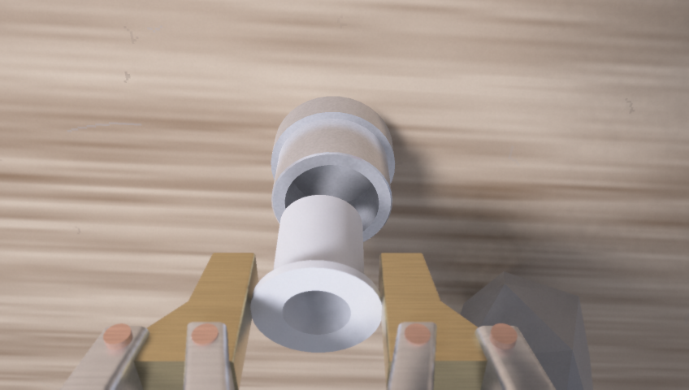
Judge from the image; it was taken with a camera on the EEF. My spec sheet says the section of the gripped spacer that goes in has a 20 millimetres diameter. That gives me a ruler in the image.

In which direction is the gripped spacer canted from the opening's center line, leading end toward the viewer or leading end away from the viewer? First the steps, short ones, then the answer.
If it were straight, the gripped spacer would be seen about 39° from end-on
It's seen about 43° from end-on
Its back end leans 43 - 39 = 4° away from the viewer, so its leading end points toward the viewer
So: Toward
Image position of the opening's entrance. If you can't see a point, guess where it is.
[331, 204]
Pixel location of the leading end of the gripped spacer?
[321, 226]
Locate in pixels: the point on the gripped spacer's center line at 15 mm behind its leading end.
[318, 272]
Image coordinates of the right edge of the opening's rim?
[378, 206]
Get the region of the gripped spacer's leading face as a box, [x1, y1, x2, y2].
[280, 195, 362, 255]
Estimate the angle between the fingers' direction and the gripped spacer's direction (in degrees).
3
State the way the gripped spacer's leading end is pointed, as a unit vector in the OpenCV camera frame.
[0.00, -0.62, 0.78]
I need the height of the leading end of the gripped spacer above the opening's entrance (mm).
10.2
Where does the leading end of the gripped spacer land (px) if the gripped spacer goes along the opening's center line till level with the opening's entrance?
[322, 201]
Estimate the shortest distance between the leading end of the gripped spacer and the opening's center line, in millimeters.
2.6
